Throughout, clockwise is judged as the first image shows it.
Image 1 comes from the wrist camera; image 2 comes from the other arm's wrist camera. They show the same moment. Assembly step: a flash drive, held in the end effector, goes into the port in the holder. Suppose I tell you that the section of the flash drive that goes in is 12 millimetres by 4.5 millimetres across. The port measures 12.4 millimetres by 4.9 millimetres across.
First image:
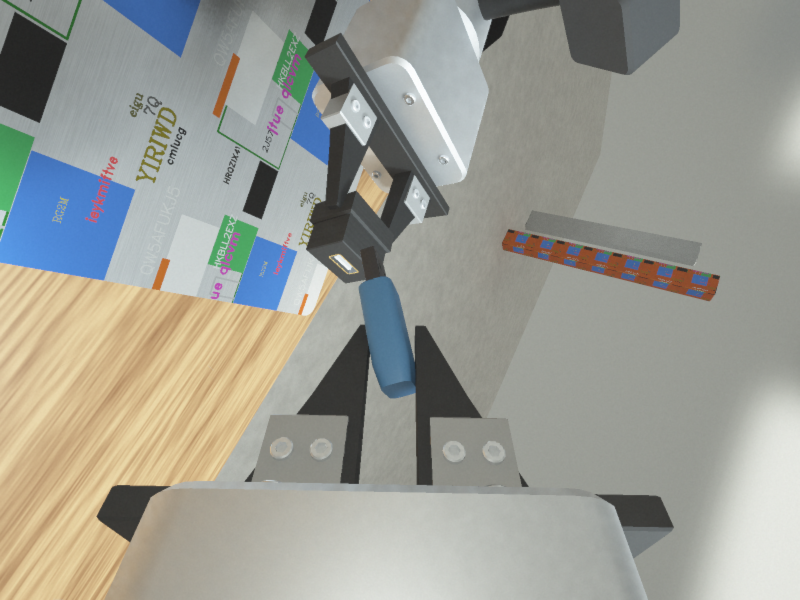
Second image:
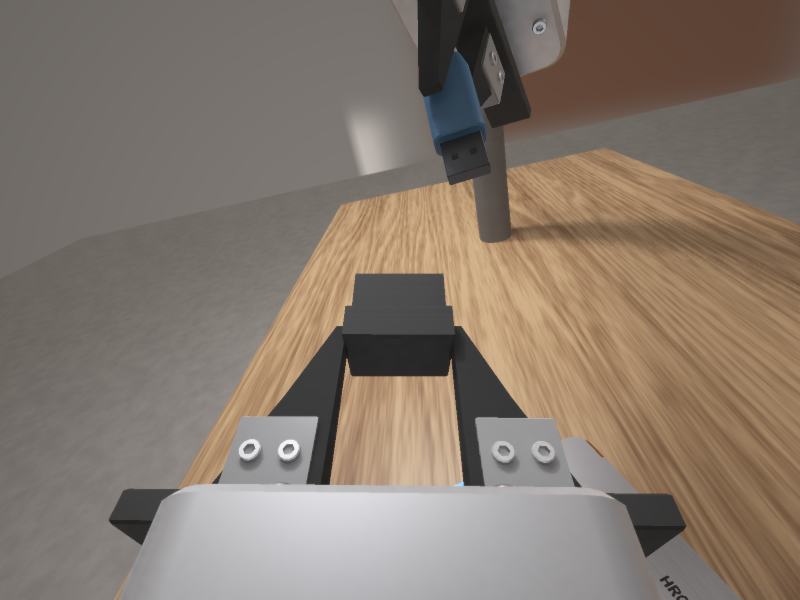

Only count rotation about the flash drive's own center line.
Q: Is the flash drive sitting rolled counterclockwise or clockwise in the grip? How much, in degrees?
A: Counterclockwise, 13 degrees
